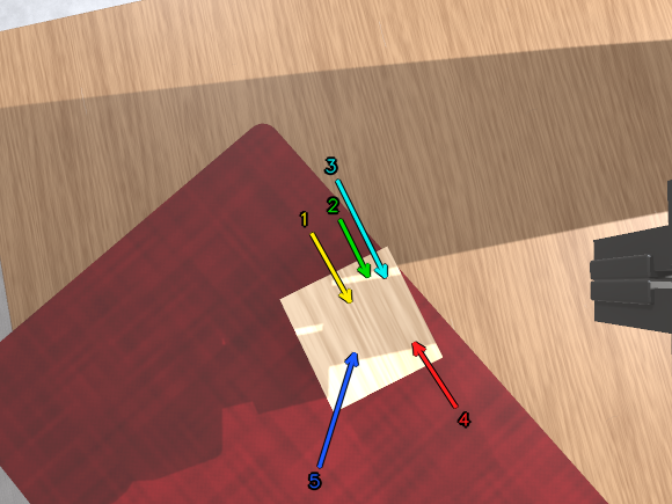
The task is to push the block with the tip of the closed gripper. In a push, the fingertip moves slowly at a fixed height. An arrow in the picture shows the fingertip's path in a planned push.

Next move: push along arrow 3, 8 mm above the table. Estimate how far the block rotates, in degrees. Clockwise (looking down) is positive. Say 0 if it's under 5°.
27
